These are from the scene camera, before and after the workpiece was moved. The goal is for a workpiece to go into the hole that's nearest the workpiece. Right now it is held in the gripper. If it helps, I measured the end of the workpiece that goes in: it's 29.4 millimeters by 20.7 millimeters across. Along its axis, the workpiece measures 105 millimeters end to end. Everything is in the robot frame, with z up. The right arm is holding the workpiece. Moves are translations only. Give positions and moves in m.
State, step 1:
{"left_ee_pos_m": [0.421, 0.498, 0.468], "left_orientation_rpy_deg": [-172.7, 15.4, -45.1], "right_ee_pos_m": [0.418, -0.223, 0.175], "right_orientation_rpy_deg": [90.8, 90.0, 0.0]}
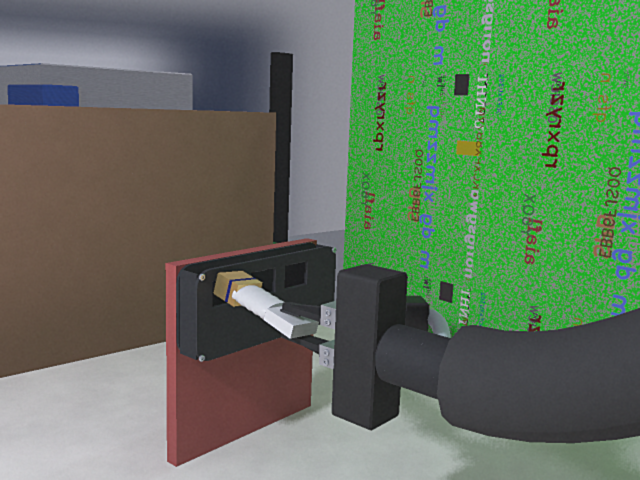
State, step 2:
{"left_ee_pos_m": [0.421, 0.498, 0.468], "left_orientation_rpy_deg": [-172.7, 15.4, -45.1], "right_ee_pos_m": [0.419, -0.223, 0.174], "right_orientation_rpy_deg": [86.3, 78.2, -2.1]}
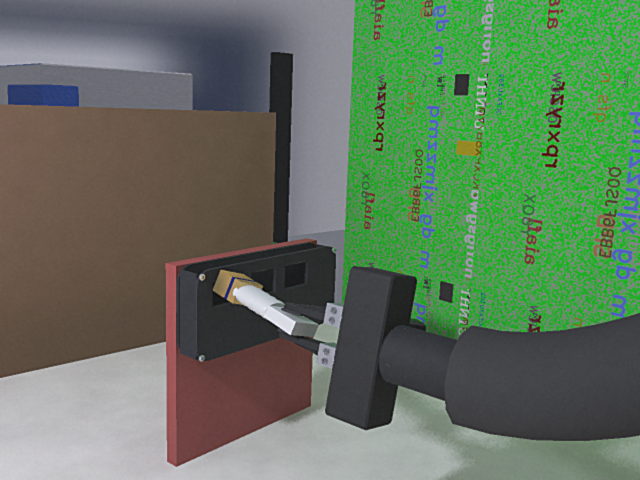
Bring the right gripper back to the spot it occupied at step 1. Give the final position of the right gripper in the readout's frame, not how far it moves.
[0.418, -0.223, 0.175]
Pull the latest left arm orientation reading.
[-172.7, 15.4, -45.1]
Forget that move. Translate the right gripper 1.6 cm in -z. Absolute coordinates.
[0.419, -0.223, 0.158]
